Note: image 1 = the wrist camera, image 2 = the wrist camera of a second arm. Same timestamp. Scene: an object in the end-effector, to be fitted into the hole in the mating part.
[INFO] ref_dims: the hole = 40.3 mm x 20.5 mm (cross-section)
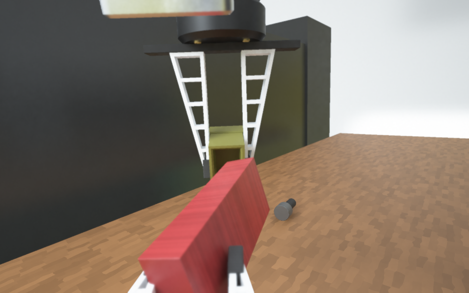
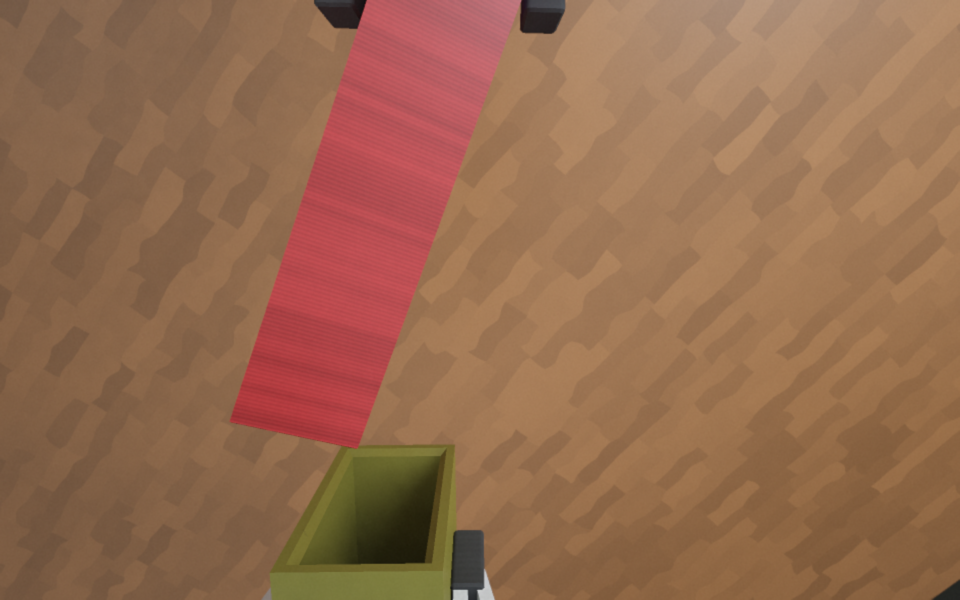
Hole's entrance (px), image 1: [227, 174]
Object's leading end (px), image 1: [248, 185]
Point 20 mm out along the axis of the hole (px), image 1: [227, 186]
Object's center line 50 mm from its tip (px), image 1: [221, 230]
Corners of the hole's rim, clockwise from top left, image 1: [212, 150], [240, 149], [241, 197], [215, 198]
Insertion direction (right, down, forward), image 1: [-0.03, -0.33, 0.94]
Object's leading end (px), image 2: [299, 387]
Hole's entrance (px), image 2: [381, 495]
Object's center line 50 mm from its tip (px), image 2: [388, 130]
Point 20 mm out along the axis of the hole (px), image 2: [377, 398]
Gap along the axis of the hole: 22.9 mm
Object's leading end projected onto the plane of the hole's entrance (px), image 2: [307, 500]
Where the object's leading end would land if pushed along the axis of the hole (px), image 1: [246, 171]

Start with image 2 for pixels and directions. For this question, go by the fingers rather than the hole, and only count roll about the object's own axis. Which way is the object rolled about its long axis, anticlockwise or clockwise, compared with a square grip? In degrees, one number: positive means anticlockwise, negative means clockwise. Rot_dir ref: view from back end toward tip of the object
16

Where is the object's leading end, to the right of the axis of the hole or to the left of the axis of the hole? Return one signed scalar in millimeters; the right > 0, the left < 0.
-14.2

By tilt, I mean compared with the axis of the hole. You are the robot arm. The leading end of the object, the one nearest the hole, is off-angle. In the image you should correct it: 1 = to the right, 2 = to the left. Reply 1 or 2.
1

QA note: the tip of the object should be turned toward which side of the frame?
Right

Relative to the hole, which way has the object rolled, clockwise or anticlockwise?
Anticlockwise

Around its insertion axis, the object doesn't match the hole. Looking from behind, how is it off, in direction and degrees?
Counter-clockwise by 16°
